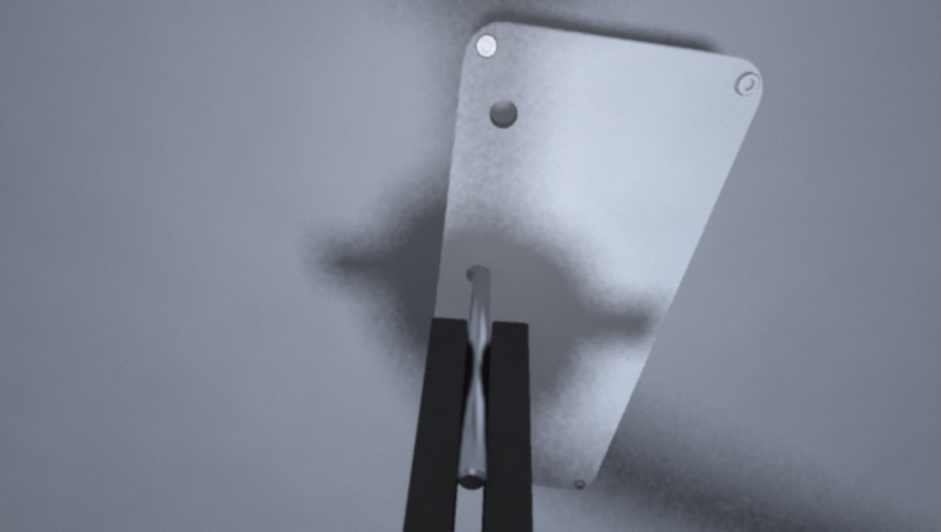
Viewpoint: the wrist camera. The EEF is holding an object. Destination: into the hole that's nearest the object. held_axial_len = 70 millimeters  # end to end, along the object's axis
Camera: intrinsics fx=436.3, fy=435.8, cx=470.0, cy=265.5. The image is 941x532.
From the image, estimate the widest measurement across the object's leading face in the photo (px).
14 px
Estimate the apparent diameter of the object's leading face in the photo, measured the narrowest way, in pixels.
12 px
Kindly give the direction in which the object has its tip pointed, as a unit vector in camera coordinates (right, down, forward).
[0.05, -0.49, 0.87]
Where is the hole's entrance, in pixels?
(477,275)
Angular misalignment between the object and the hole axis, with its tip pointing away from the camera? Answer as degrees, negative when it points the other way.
0.5
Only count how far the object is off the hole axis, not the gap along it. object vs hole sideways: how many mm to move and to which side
1.2 mm, left
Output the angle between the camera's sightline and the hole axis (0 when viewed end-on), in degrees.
31.1 degrees
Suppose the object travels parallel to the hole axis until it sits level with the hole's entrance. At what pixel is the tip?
(481,270)
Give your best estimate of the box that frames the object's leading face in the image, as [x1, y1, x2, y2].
[475, 267, 488, 279]
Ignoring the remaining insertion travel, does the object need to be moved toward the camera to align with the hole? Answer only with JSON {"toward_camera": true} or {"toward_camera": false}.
{"toward_camera": false}
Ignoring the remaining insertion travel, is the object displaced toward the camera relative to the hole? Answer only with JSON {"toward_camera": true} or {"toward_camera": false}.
{"toward_camera": true}
